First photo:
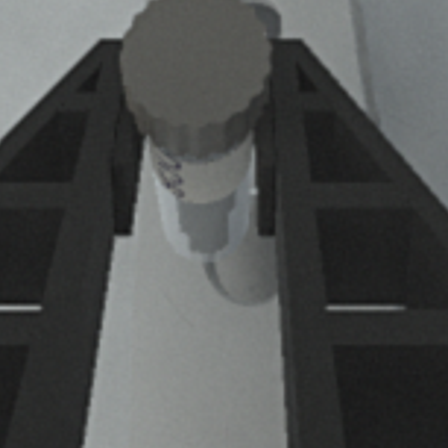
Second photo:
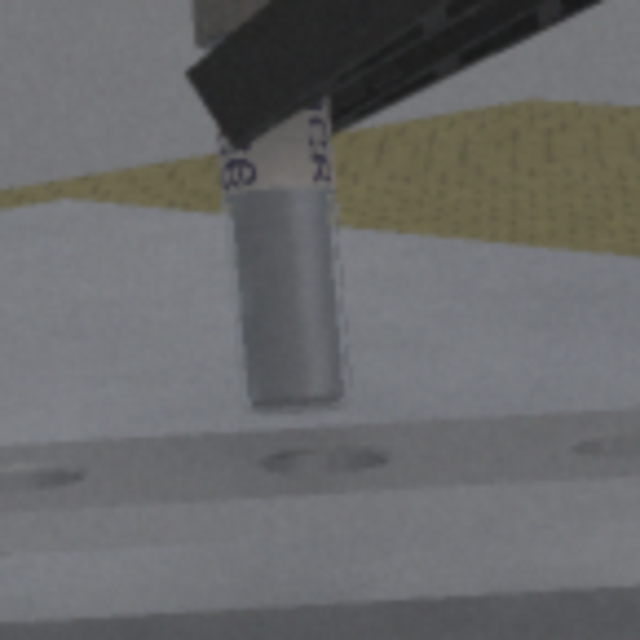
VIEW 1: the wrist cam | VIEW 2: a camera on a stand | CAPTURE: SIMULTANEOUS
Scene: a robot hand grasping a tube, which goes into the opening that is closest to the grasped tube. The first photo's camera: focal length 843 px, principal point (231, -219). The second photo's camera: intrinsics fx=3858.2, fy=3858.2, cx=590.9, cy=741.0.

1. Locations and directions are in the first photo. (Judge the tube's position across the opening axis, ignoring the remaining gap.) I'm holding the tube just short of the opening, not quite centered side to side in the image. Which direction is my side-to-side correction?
Rightward.
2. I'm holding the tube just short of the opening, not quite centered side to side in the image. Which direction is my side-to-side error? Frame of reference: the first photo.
Leftward.
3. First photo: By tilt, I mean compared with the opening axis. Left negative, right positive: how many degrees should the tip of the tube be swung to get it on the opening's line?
16°
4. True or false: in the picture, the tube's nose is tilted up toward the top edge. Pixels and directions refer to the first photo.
False
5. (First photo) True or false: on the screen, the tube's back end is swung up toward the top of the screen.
True
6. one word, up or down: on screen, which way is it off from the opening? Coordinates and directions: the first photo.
up
